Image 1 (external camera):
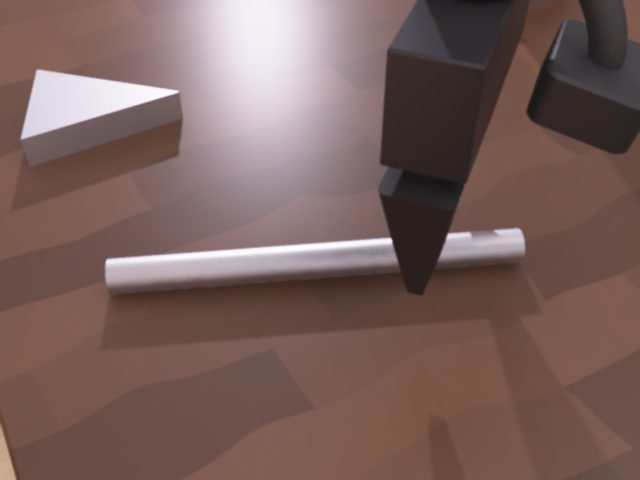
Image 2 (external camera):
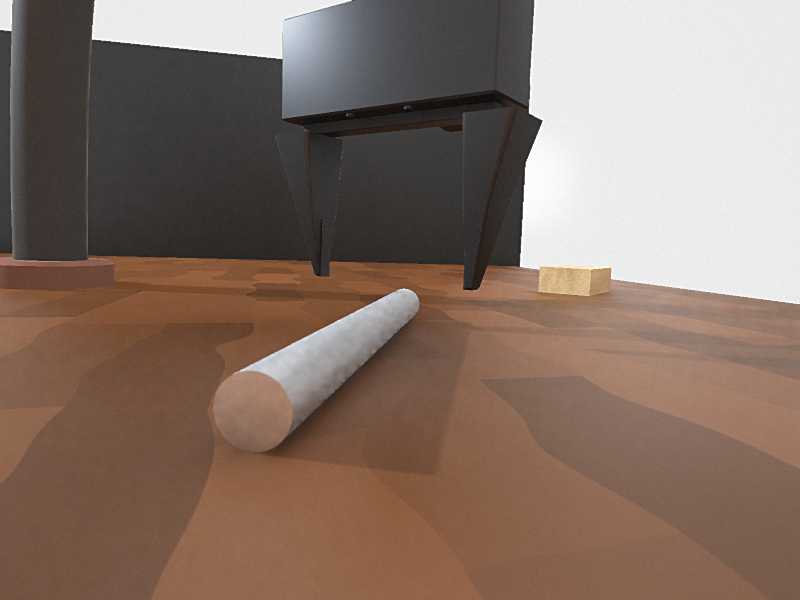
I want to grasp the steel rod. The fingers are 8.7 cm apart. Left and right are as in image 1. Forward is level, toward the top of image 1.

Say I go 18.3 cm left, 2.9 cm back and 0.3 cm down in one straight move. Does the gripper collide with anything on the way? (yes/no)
no
